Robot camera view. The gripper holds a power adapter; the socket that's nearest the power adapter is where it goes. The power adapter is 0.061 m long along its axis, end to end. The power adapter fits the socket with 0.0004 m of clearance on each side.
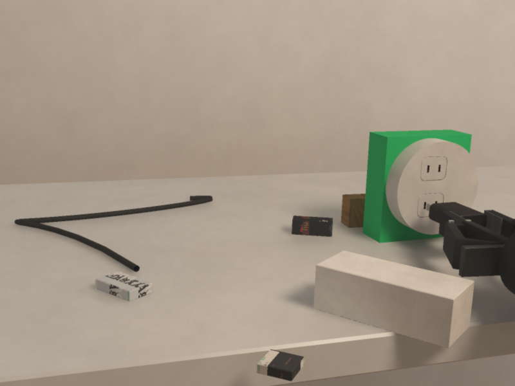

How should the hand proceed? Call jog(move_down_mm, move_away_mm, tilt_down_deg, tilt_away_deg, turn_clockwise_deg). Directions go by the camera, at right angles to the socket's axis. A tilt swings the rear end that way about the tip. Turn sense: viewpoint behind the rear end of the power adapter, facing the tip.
jog(-0.3, -0.1, 0, 0, 0)
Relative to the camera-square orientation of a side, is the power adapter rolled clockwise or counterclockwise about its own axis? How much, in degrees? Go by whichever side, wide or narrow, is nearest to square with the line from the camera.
22.9° counterclockwise
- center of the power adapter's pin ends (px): (432, 206)
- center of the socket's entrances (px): (430, 205)
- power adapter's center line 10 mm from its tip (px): (438, 208)
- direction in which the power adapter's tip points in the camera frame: [-0.35, -0.23, 0.91]
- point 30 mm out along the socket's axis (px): (449, 213)
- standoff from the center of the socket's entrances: 3 mm
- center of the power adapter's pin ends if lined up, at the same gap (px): (432, 205)
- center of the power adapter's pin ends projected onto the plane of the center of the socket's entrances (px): (430, 205)
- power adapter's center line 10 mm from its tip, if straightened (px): (438, 208)
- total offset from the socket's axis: 0 mm
